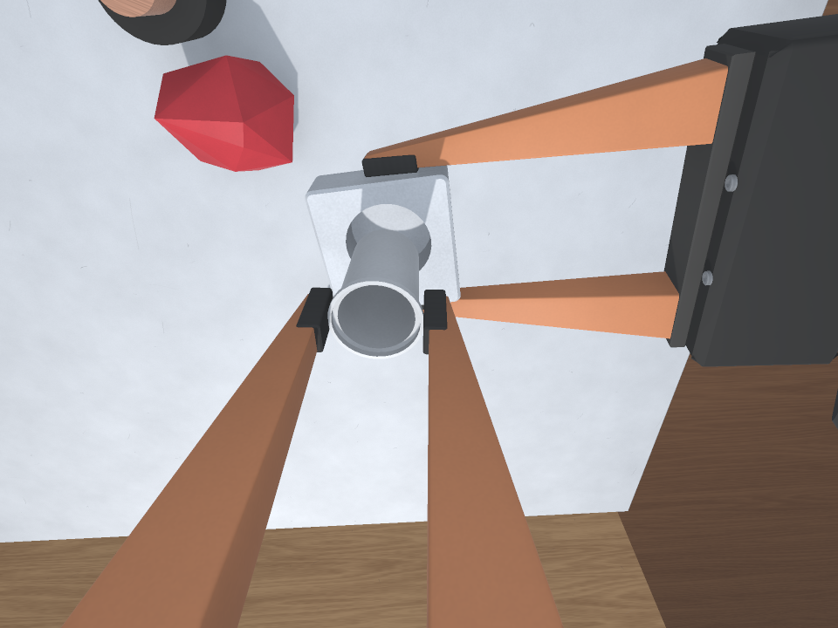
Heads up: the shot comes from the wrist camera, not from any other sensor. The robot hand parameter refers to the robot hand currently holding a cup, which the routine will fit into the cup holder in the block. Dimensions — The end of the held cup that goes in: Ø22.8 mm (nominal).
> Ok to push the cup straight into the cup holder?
Yes. It's lined up and straight, so push it straight in.
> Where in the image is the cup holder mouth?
x=388, y=244
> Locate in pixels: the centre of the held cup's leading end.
x=386, y=259
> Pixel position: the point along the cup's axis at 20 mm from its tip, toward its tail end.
x=381, y=290
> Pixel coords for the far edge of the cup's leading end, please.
x=381, y=286
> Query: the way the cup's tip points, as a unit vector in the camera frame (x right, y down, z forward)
[0.01, -0.57, 0.82]
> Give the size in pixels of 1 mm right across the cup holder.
2.7
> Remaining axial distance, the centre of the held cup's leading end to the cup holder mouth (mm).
11.5 mm
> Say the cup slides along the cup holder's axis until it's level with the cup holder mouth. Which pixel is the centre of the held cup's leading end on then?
x=388, y=244
